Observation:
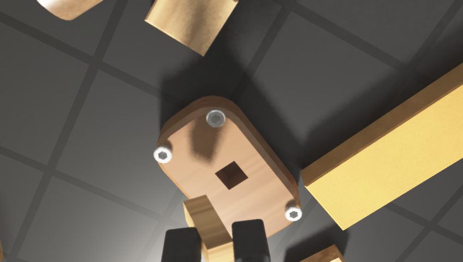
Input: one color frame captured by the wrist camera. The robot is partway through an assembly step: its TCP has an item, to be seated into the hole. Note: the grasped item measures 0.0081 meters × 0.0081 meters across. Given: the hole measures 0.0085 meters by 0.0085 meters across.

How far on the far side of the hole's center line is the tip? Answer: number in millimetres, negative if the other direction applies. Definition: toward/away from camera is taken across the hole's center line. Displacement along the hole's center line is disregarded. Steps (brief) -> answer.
Tip at [195, 207], hole at [231, 175]
Gap along the axis ≈ 10.5 mm
Pushed straight in, it lands at [197, 190]
Its miss has a component of 16.5 px away from the camera
Scale that way ≈ 2.43 px/mm
Offset = 16.5 / 2.43 = 6.8 mm
=> 6.8
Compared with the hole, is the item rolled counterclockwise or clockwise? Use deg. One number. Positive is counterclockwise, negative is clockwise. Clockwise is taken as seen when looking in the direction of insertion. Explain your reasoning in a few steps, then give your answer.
Across its tip, its midline runs from [184, 211] to [207, 204]
Matched to the hole, that would run from [186, 215] to [204, 199]
So it's rolled about 31° clockwise
=> -31
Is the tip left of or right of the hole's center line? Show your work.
Tip at [195, 207], hole at [231, 175]
Gap along the axis ≈ 10.5 mm
Pushed straight in, it lands at [197, 190]
Its miss has a component of 33.2 px left
Scale that way ≈ 2.84 px/mm
Offset = 33.2 / 2.84 = 11.7 mm
=> Left
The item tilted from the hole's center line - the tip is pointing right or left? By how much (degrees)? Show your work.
Tip at [195, 207]
20 mm back along its center line: [215, 244]
If it were straight, that would be at [191, 246]
The difference has a component of 24.0 px right
At about 3.36 px/mm, that's 24.0 / 3.36 = 7.1 mm
Its tail end leans asin(7.1 / 20) = 21° that way, so its tip points left
=> 21° left
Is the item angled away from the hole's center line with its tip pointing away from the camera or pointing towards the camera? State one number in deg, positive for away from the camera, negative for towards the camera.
-1
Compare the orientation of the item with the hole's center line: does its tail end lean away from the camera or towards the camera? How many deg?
1° away
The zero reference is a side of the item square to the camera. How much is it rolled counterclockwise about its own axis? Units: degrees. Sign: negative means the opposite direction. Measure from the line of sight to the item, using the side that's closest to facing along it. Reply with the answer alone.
-15
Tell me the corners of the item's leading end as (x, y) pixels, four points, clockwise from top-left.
[182, 201], [205, 194], [208, 213], [185, 220]
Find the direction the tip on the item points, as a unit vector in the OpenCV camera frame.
[-0.36, -0.42, 0.83]
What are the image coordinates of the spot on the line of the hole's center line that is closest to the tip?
[231, 191]
